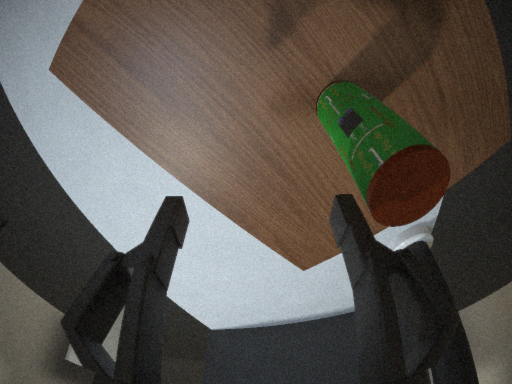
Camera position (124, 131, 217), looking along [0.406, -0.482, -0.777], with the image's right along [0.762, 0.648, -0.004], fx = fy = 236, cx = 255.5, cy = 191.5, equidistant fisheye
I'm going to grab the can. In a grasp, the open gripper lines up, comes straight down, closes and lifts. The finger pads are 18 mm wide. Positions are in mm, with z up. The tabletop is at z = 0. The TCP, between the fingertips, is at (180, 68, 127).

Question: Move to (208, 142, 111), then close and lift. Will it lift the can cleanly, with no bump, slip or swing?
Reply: No.

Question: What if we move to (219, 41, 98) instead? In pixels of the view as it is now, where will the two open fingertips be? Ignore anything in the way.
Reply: (223, 227) and (325, 226)

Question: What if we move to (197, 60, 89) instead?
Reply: (213, 189) and (324, 188)

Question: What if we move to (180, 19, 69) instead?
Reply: (174, 193) and (267, 192)

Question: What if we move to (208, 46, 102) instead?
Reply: (214, 220) and (323, 218)
